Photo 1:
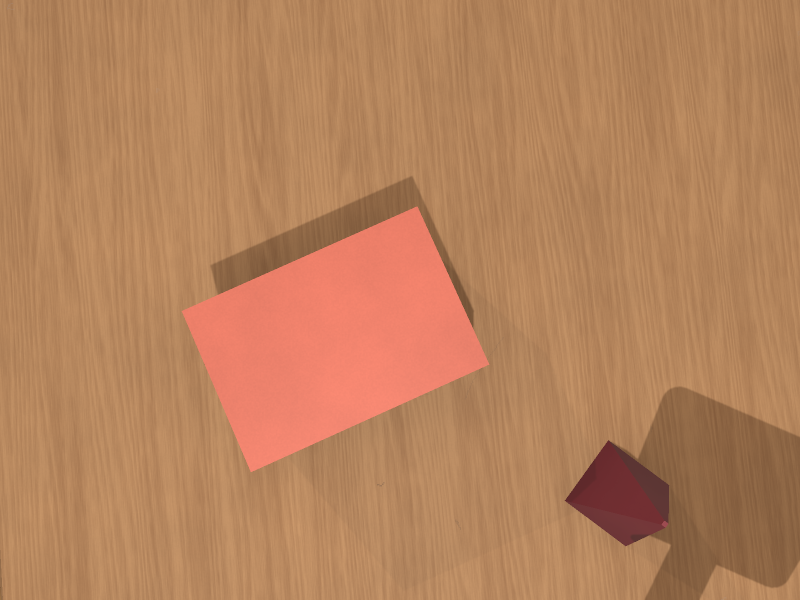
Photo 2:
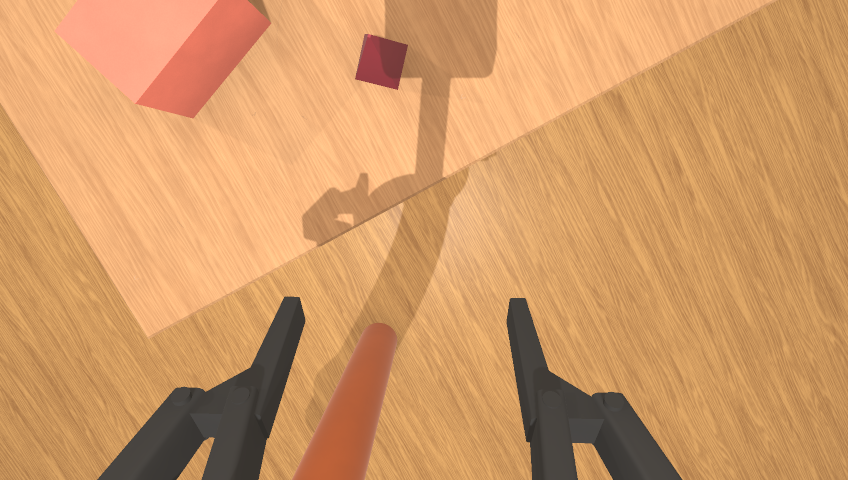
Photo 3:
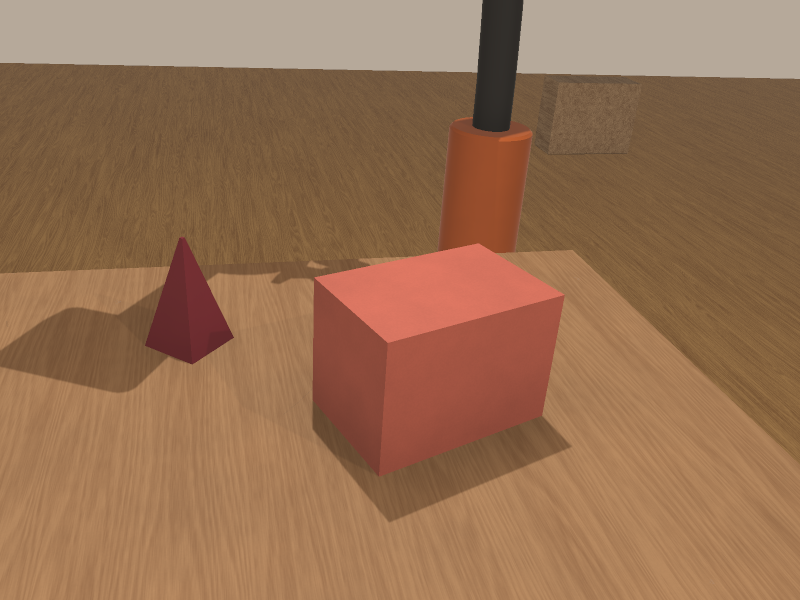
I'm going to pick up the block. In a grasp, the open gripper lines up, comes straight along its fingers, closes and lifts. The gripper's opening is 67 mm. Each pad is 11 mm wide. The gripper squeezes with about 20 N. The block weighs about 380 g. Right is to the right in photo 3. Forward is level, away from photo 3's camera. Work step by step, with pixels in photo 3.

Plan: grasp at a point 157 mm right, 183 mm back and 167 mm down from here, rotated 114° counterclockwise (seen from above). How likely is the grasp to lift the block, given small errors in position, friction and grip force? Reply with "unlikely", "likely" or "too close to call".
Open fingertips: [476, 294] and [513, 364]
Their height above the table: 47 mm
Way in: a finger hits the block at [443, 253].
Answer: unlikely
